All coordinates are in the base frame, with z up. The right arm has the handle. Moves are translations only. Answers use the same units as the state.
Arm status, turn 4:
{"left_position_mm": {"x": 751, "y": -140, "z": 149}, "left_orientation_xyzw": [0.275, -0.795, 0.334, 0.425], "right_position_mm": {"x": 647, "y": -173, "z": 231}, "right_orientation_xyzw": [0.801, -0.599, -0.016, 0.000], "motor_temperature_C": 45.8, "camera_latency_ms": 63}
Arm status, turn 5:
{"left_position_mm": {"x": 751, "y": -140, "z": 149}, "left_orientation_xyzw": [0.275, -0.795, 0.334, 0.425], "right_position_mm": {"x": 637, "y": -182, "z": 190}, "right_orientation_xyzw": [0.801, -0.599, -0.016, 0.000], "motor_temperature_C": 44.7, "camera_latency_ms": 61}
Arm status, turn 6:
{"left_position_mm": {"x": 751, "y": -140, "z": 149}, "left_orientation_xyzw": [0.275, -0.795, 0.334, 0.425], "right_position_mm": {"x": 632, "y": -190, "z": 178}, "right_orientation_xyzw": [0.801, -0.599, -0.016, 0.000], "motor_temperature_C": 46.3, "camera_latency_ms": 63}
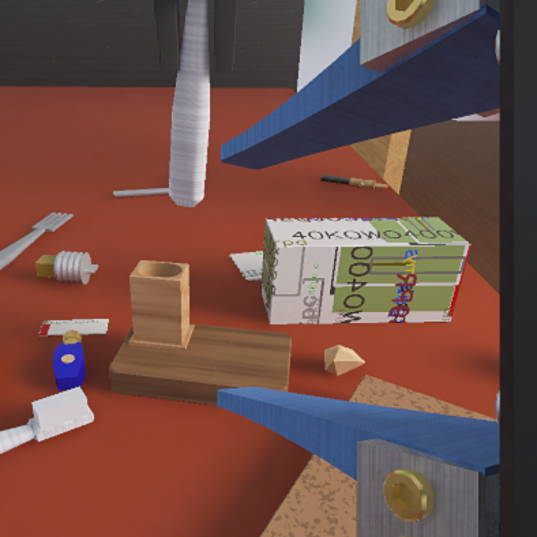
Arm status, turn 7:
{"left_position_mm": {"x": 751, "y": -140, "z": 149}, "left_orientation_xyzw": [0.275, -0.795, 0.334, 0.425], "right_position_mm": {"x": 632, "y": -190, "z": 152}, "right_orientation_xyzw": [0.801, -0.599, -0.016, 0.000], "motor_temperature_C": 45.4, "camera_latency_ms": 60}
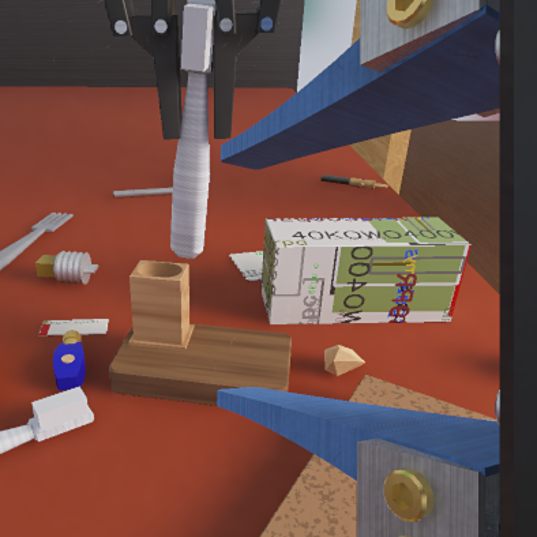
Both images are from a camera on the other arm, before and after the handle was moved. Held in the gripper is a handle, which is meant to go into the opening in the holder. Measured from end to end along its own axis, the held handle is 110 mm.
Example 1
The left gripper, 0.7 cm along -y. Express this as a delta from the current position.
{"x": 0, "y": -7, "z": 0}

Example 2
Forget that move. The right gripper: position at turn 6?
{"x": 632, "y": -190, "z": 178}

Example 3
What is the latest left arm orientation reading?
[0.275, -0.795, 0.334, 0.425]
